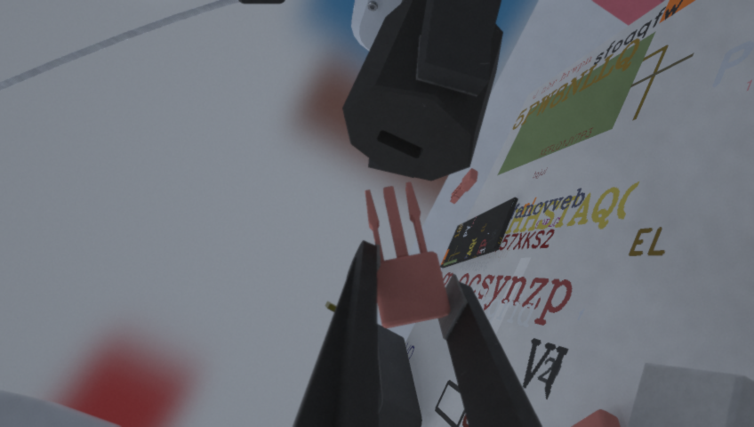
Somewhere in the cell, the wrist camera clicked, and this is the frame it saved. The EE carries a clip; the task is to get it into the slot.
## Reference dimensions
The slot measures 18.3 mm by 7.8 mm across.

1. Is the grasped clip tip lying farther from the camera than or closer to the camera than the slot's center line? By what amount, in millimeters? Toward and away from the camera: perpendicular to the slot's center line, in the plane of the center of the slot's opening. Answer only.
11 mm closer

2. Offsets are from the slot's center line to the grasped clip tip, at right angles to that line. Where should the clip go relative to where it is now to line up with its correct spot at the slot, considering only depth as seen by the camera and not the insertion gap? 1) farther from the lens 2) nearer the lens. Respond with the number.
1

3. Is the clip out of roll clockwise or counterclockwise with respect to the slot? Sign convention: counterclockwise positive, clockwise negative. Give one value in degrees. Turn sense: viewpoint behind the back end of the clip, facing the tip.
18

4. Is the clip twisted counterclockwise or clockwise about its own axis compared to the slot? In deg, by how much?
18° counterclockwise

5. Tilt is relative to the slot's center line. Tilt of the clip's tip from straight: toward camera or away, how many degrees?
Toward, 5°

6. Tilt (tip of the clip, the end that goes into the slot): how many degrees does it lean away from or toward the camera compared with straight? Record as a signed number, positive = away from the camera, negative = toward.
-5°

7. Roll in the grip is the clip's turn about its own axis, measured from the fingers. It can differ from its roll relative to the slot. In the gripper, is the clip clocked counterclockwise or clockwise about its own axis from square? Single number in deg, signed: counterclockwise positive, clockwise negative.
18

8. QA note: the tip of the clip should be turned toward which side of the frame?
Right

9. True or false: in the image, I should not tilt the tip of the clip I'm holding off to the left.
True
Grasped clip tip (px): [388, 189]
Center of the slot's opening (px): [400, 144]
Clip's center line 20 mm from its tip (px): [400, 246]
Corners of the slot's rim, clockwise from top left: [381, 129], [425, 149], [417, 159], [375, 140]
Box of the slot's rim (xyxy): [375, 129, 425, 159]
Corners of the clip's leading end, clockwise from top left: [364, 190], [411, 181], [410, 189], [366, 197]
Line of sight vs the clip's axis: 68°
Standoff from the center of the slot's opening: 27 mm
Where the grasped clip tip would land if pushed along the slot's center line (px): [410, 128]
